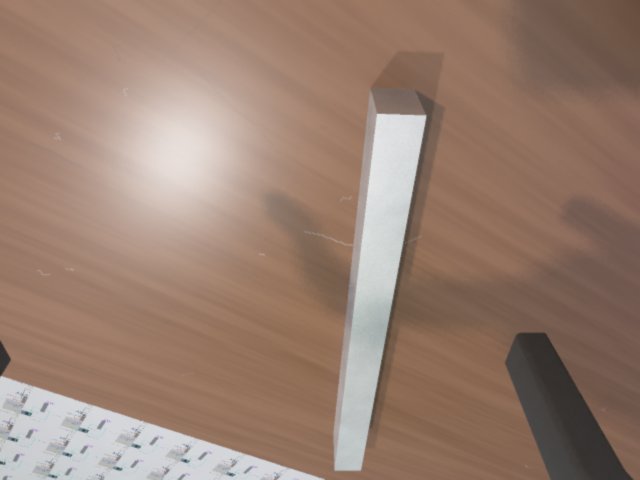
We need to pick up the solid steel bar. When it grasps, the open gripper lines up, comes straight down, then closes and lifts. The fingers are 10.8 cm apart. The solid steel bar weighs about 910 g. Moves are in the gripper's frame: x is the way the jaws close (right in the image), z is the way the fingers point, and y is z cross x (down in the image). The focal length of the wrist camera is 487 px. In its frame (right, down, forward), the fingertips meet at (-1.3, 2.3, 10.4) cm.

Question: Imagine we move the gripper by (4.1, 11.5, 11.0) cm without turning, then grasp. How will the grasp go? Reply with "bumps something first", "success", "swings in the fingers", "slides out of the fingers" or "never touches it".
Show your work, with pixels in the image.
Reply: Open fingertips: (264, 328) and (464, 330)
Their height above the table: 1.3 cm
Way in: clear.
The fingers overlap it by 1.4 cm from their tips.
Width at the pads: 1.7 cm
Once gripped, the pads press on it head-on.
Weight: about 910 g
Center of mass: (364, 327), 0.1 cm horizontally from the middle of where it's gripped
The pads can hold that.
Answer: success

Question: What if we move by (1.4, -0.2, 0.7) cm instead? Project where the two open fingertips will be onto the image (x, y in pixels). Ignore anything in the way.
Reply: (82, 316) and (563, 321)

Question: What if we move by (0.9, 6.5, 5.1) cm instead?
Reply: (159, 352) and (444, 355)
